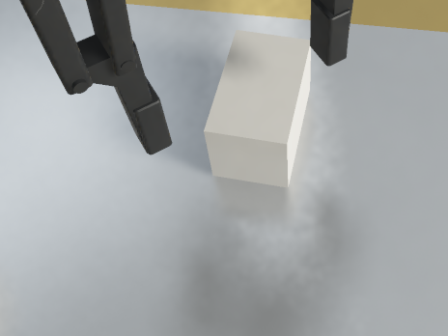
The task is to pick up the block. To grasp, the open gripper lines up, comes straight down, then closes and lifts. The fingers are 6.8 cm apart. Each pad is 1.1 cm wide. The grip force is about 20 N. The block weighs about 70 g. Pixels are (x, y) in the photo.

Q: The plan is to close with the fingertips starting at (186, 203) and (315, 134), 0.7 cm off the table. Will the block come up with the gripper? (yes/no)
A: no
